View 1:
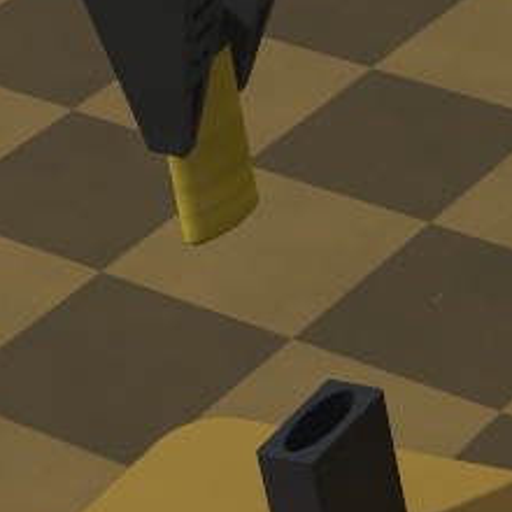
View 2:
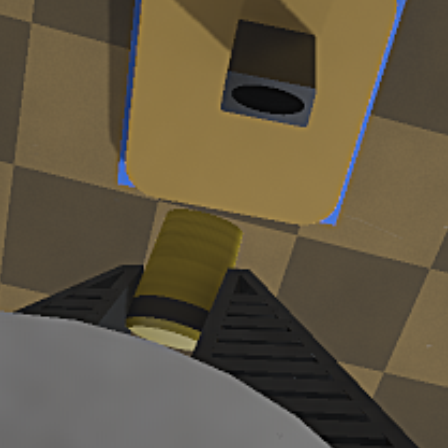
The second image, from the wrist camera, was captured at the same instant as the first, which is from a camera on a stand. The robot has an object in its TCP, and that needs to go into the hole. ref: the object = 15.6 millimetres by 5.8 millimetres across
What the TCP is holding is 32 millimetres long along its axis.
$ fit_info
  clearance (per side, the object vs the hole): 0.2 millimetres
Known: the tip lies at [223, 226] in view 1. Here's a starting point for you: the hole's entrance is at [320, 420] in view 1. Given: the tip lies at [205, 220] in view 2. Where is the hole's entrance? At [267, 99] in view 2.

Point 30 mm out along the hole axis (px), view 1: [280, 234]
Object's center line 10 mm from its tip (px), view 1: [210, 161]
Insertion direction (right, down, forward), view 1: [0.15, 0.88, 0.46]
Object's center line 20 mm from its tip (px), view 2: [183, 290]
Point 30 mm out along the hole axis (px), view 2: [259, 177]
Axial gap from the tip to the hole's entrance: 24.4 mm
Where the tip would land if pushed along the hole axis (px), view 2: [218, 156]
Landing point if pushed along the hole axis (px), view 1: [256, 372]
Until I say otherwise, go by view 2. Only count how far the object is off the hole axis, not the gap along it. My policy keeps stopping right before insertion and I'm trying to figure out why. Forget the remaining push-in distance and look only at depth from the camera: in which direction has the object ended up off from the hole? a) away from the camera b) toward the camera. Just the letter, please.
a
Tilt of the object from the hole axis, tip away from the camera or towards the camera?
Towards
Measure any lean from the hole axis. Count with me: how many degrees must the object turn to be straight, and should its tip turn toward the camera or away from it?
2 degrees, away from the camera.
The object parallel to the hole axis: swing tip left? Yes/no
Yes
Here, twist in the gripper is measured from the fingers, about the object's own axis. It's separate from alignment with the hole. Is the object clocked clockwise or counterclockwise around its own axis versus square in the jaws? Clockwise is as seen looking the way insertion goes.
Clockwise
